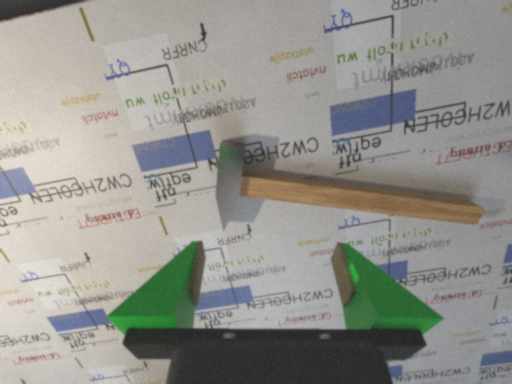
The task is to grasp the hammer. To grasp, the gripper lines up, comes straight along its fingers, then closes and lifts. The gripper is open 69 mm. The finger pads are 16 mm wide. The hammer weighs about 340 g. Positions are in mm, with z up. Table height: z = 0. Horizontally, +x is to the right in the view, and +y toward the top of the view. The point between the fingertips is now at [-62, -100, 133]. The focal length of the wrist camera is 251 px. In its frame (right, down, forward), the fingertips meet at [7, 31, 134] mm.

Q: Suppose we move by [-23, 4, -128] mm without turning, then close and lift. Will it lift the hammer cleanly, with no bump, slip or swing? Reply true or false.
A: false

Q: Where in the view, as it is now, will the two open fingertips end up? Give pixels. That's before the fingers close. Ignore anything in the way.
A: [204, 170] and [273, 171]

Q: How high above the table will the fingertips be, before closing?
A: 5 mm

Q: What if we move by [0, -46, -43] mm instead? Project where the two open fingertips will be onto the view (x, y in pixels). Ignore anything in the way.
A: [219, 265] and [309, 266]

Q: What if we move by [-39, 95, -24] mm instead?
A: [114, 52] and [259, 55]
